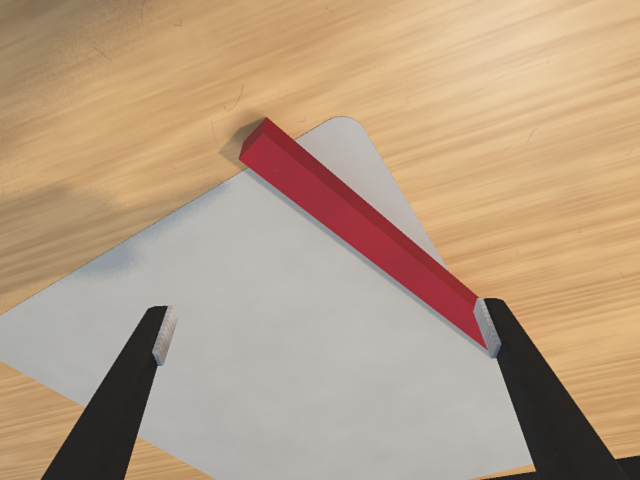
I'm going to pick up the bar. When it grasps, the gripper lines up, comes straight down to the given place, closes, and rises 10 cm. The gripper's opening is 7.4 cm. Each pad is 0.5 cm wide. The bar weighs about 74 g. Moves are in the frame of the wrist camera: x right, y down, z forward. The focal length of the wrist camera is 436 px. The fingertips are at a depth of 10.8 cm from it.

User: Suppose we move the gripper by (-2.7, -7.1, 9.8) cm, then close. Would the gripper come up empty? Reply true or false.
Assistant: true

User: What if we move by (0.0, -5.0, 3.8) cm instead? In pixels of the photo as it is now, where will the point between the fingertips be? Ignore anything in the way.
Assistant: (323, 141)

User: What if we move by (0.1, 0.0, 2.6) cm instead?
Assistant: (328, 294)

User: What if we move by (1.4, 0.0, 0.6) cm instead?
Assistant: (379, 303)

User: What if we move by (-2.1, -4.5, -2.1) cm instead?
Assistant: (220, 96)
